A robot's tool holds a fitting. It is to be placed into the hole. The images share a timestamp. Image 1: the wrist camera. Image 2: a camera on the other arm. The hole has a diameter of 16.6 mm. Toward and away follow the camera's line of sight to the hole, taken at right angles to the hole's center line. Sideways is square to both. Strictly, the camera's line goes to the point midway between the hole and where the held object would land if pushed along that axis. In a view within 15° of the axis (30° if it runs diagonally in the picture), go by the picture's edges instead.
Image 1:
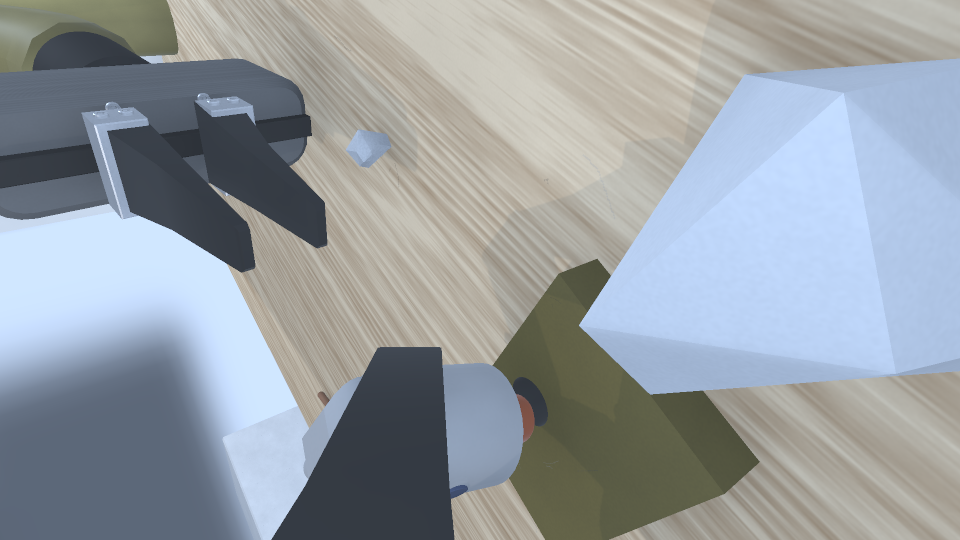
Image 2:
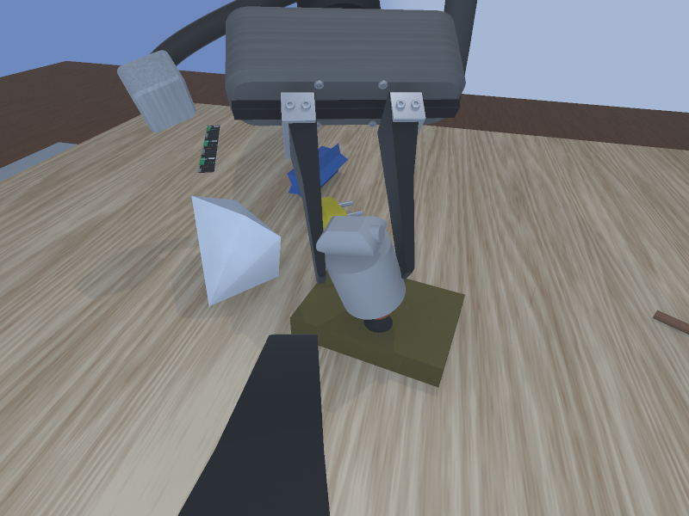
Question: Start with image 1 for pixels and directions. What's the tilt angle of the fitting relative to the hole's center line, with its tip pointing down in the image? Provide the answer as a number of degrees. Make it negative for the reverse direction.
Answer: 15

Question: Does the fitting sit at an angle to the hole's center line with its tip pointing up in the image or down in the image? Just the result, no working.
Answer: Down

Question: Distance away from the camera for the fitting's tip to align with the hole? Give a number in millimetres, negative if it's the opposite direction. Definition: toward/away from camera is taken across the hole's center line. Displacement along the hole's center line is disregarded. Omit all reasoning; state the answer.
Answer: 0.9

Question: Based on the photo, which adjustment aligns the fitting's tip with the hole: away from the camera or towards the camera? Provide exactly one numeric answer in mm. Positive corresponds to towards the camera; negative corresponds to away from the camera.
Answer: -0.9

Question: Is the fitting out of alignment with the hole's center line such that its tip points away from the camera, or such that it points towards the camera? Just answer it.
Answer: Away
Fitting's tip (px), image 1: (518, 418)
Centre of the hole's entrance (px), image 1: (529, 401)
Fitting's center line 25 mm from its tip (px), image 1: (451, 427)
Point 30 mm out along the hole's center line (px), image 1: (451, 444)
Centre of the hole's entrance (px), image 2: (378, 321)
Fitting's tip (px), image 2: (380, 309)
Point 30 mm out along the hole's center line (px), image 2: (382, 280)
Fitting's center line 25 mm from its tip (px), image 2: (368, 279)
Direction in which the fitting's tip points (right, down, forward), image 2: [0.30, 0.70, 0.65]
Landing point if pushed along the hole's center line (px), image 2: (379, 318)
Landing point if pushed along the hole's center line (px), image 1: (535, 408)
